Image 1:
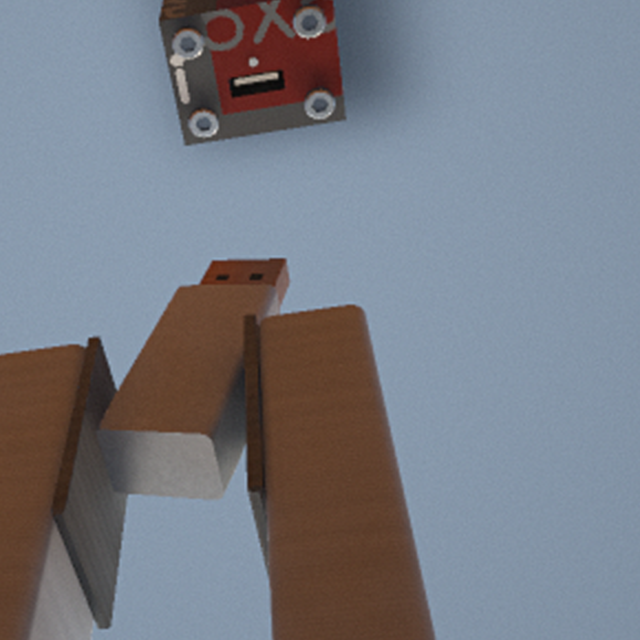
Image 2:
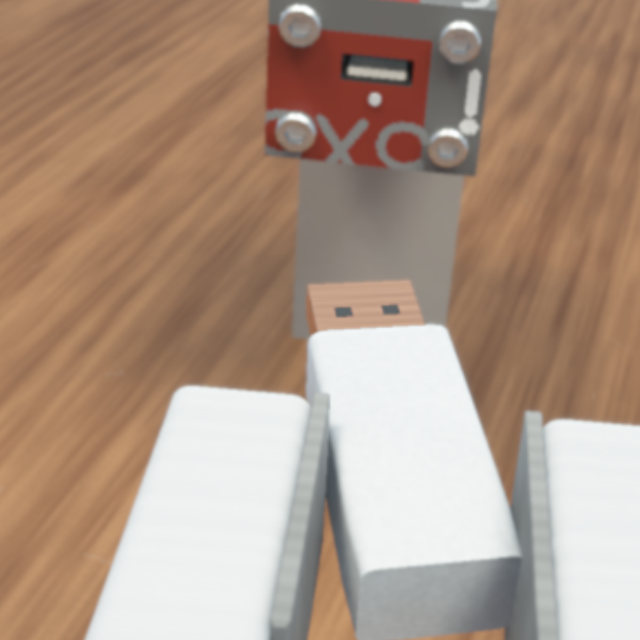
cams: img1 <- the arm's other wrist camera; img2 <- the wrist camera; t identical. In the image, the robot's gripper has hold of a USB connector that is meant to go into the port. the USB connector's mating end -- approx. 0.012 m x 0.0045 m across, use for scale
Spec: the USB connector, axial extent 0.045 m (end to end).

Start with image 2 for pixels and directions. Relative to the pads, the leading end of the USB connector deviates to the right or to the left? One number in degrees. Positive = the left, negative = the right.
14.2
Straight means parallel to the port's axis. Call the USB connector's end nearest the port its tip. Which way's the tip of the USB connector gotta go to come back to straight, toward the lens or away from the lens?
Away
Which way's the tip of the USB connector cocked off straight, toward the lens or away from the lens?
Toward
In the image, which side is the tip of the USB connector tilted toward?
Left
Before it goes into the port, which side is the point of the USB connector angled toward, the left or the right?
It's angled toward the left.
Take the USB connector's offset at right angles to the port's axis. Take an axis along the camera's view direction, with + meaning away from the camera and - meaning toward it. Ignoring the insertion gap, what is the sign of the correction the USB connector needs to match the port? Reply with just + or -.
+
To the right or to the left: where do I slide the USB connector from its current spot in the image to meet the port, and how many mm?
To the left, 2.9 mm
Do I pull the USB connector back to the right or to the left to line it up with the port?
left
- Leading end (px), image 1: (250, 271)
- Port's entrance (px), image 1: (256, 83)
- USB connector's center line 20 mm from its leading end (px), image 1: (216, 343)
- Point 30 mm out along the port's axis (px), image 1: (260, 140)
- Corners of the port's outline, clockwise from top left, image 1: (228, 78), (282, 69), (285, 89), (231, 98)
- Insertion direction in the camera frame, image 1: [0.05, -0.53, 0.85]
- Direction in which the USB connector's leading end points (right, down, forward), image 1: [0.30, -0.49, 0.82]
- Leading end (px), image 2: (357, 297)
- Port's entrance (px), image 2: (377, 70)
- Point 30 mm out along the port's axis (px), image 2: (362, 143)
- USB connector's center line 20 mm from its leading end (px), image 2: (388, 411)
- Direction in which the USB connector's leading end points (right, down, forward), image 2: [-0.19, -0.60, 0.78]
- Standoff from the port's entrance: 74.8 mm
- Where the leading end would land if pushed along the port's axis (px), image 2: (395, 65)
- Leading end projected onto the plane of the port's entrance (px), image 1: (244, 90)
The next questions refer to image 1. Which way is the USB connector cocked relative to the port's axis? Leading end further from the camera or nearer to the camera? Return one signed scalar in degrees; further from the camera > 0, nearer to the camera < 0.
2.7
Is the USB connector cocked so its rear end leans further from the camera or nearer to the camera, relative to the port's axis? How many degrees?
2.7 deg nearer
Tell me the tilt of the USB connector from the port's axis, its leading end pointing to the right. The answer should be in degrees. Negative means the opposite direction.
14.6
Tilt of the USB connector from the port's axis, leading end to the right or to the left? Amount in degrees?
14.6 deg right
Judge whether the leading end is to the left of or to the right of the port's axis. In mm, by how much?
2.9 mm left
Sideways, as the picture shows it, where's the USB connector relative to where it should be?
Too far left
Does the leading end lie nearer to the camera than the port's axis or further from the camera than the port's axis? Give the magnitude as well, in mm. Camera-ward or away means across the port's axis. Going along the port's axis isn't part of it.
1.5 mm further
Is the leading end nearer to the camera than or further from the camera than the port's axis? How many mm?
1.5 mm further
